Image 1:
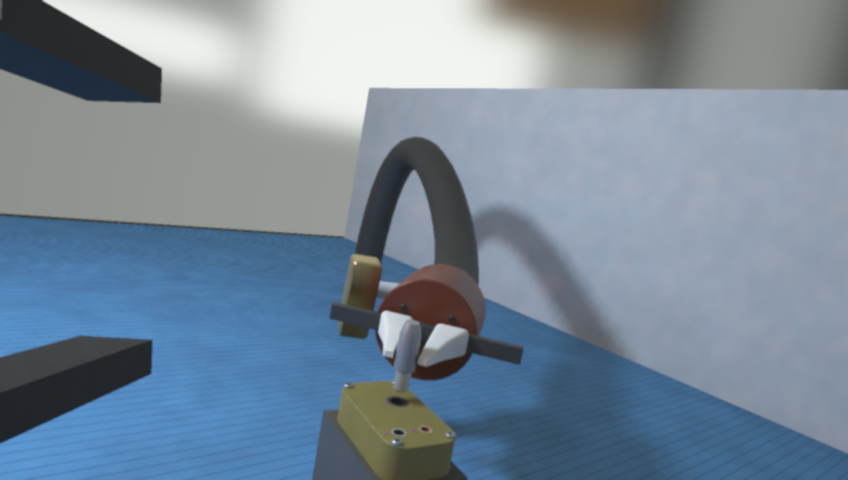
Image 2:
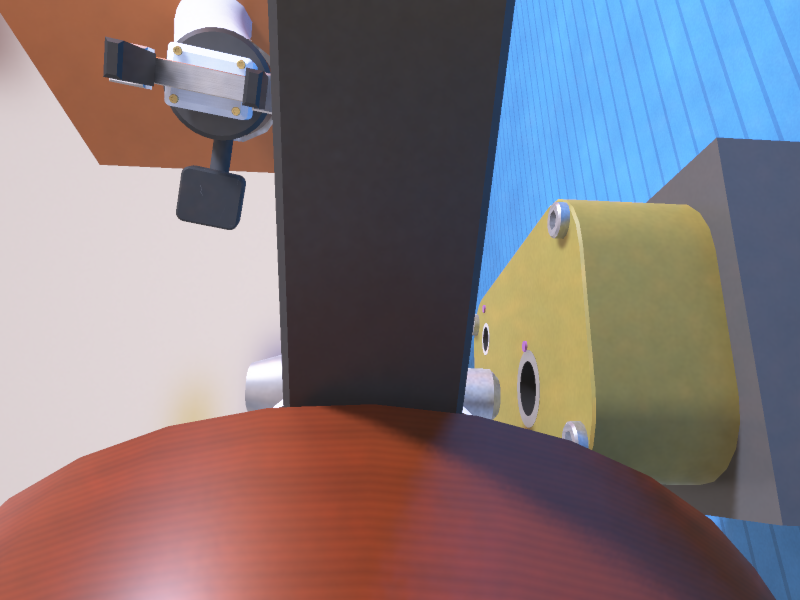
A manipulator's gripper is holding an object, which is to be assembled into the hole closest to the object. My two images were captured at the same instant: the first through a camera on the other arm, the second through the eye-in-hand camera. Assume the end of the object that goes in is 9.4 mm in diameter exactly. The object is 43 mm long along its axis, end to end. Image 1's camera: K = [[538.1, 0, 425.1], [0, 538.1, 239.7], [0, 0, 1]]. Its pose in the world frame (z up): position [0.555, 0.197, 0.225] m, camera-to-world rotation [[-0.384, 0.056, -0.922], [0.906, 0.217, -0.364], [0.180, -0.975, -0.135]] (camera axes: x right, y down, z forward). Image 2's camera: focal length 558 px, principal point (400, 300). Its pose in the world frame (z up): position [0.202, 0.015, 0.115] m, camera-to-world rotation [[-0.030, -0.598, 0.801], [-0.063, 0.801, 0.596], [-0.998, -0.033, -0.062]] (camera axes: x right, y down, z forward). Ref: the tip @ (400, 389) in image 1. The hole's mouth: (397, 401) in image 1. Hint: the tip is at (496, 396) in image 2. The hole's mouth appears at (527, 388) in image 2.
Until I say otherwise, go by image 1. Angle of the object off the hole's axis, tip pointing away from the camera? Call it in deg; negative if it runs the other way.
1

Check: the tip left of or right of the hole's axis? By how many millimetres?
0 mm

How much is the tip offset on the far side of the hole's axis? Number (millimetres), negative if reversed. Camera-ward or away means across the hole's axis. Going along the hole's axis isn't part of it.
3

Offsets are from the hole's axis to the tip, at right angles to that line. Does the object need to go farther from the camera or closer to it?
Closer to the camera, by 3 mm.
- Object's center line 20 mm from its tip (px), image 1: (406, 358)
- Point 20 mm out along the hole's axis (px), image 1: (403, 369)
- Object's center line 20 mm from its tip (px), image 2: (382, 391)
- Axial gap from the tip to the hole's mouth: 6 mm
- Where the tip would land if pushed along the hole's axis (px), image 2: (531, 397)
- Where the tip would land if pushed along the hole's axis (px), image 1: (398, 399)
